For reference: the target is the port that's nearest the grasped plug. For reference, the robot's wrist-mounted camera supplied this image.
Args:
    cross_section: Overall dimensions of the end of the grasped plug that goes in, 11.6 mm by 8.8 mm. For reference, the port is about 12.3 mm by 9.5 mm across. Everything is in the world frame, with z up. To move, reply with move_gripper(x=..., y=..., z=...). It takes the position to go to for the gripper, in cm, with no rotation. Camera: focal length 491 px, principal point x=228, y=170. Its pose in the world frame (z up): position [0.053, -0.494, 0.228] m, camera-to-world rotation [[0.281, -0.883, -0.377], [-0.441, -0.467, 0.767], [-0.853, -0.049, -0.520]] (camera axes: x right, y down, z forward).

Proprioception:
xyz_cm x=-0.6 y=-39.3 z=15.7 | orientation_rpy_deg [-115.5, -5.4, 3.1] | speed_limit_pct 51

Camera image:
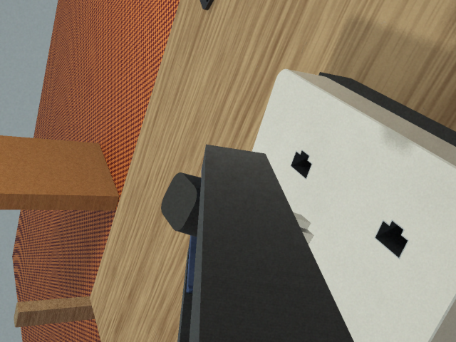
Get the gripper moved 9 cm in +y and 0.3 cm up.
move_gripper(x=-0.6, y=-30.3, z=16.0)
